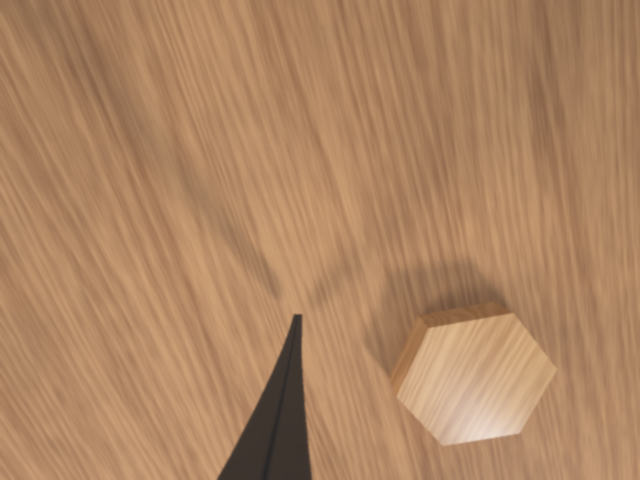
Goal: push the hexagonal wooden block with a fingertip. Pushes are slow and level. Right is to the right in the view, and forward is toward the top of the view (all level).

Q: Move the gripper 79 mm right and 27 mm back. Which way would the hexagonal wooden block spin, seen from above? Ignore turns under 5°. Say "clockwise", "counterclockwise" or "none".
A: none

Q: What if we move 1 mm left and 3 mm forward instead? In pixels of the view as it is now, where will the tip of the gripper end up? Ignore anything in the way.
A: [297, 317]
